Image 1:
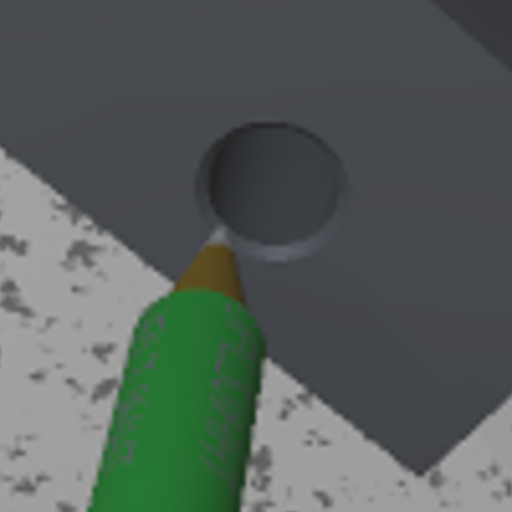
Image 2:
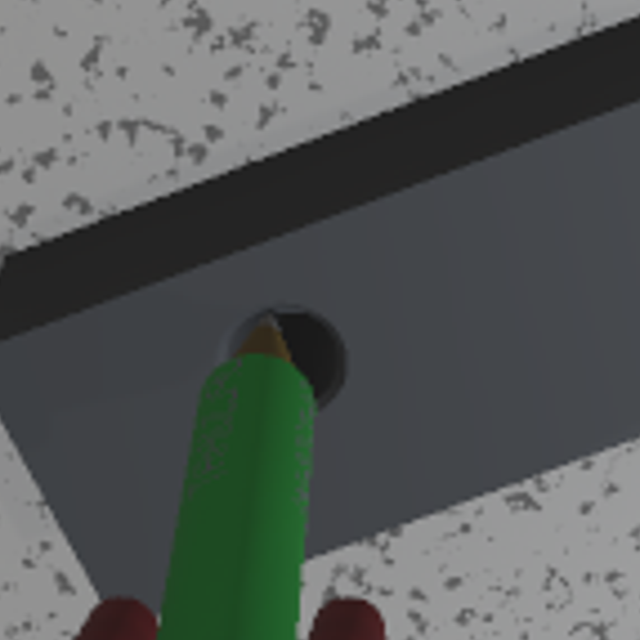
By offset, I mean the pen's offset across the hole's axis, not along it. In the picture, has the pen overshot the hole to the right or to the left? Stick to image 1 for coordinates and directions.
It has overshot to the left.
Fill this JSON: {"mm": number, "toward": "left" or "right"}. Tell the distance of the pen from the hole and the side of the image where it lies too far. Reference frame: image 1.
{"mm": 3.6, "toward": "left"}
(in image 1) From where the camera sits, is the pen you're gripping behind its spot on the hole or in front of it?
Behind
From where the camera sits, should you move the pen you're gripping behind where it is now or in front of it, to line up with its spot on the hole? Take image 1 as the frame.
In front
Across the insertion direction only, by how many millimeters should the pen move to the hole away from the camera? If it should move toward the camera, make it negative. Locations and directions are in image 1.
-4.2 mm
